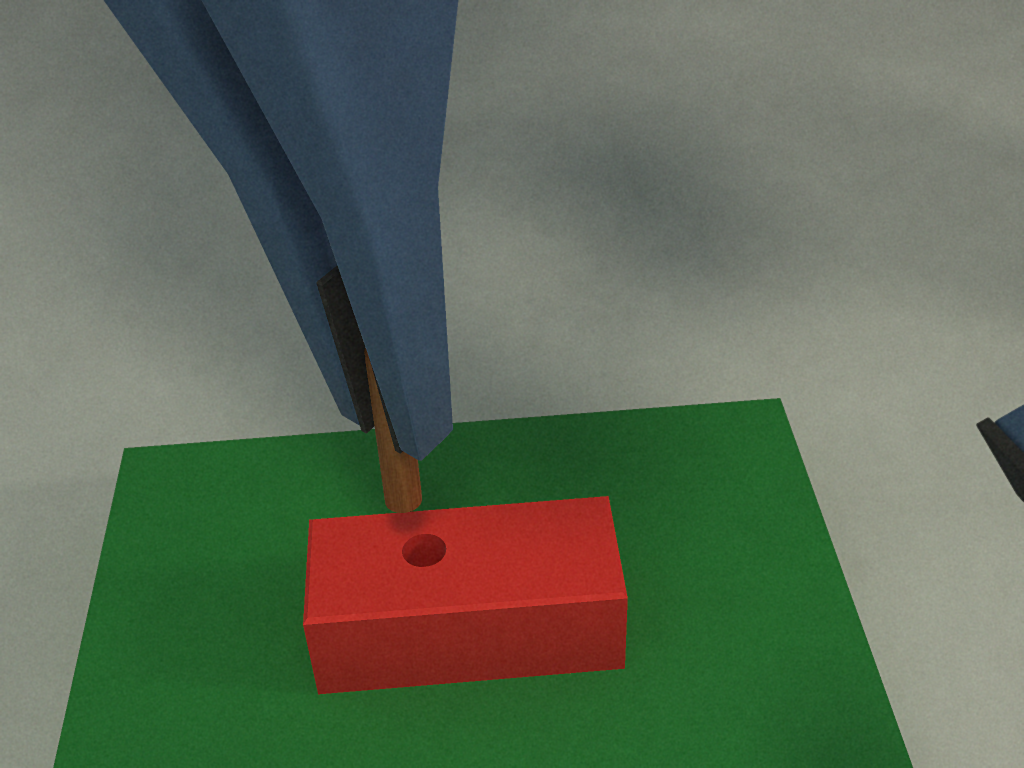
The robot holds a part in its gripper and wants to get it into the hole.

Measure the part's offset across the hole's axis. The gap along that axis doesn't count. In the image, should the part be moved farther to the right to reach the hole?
Yes
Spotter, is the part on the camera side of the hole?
No
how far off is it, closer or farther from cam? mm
farther, 1.3 mm
